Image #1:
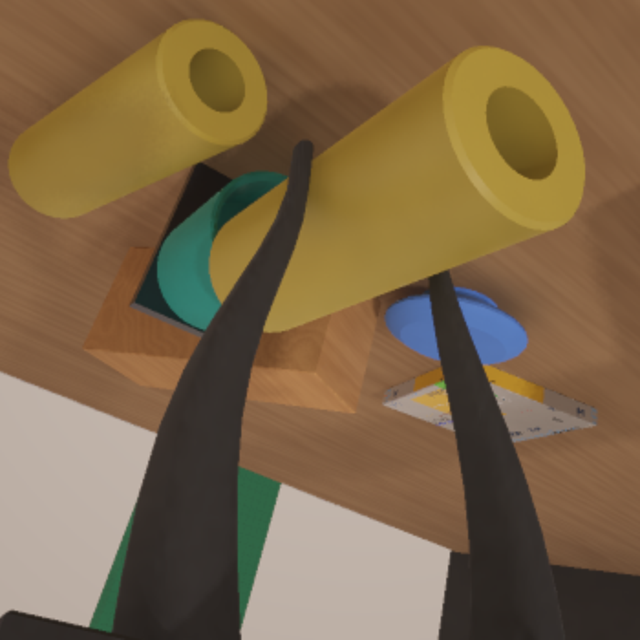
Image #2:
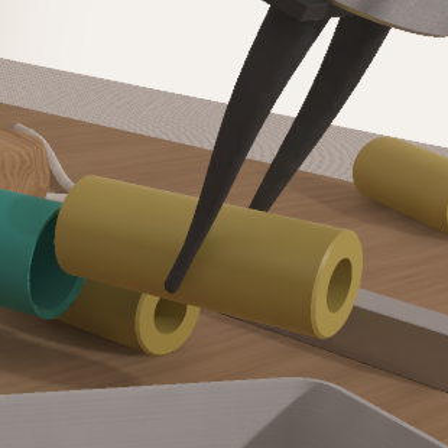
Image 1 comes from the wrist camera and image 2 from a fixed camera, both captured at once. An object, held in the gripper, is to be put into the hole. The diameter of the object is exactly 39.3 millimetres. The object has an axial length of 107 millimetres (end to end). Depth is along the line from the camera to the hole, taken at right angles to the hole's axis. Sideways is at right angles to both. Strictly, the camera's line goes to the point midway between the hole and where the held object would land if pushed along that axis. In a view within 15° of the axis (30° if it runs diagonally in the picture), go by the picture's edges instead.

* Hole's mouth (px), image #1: (275, 234)
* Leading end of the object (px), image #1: (268, 269)
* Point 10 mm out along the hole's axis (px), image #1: (289, 225)
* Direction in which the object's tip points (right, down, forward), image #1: [-0.58, 0.33, 0.75]
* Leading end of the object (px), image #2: (82, 225)
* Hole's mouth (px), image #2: (60, 262)
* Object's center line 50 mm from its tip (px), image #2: (196, 252)
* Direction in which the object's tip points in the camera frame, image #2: [-0.78, -0.25, 0.58]
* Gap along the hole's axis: 7.6 mm
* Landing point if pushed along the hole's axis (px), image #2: (66, 221)
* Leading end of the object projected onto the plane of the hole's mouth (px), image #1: (257, 275)

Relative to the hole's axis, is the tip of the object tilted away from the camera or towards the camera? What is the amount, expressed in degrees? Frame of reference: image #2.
0°

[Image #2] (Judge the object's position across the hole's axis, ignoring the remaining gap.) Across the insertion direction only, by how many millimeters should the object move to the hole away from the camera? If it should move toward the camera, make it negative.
+3.3 mm

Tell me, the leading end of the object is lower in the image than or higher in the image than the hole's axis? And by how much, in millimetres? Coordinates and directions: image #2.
Higher, 16.1 mm

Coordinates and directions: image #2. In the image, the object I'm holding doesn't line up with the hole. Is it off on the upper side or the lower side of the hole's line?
upper
